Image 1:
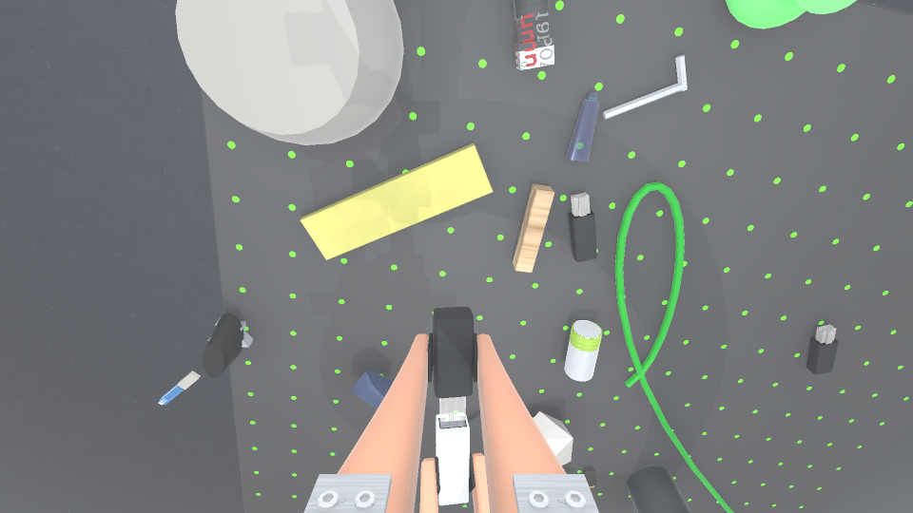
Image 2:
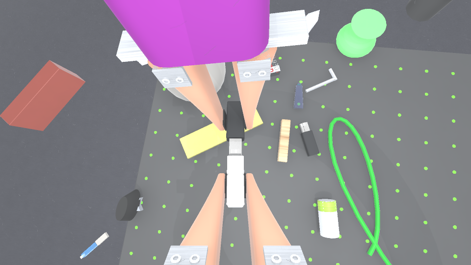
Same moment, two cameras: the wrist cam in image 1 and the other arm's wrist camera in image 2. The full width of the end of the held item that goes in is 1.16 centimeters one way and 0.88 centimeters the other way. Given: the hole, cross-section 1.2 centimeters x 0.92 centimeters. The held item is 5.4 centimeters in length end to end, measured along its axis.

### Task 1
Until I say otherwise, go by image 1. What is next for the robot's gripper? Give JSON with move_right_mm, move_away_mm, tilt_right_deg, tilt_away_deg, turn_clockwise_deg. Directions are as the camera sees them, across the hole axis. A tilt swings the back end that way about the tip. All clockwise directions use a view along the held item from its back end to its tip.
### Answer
{"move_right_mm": 0.1, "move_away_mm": -0.1, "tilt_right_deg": 0, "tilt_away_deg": 0, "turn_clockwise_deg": 0}
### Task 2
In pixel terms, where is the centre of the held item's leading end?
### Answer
(452, 416)
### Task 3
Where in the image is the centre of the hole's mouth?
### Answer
(452, 422)
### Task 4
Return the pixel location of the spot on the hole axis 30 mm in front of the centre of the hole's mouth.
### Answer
(452, 366)
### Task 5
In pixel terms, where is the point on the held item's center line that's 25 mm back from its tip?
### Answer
(452, 370)
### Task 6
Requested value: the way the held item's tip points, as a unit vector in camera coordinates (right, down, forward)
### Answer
[-0.01, 0.96, 0.27]
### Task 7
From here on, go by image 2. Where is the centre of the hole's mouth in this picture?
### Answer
(235, 157)
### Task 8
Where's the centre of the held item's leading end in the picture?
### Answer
(235, 154)
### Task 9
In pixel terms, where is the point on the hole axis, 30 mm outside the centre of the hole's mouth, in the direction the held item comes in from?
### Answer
(235, 127)
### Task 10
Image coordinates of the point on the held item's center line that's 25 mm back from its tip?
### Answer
(235, 129)
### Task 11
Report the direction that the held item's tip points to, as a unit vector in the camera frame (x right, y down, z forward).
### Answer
[0.00, 0.93, -0.37]
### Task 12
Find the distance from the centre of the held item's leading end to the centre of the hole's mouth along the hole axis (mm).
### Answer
3.0
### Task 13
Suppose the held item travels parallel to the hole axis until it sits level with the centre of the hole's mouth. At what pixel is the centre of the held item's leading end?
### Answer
(235, 157)
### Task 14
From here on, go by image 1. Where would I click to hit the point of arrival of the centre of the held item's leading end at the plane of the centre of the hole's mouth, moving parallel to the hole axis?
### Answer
(452, 422)
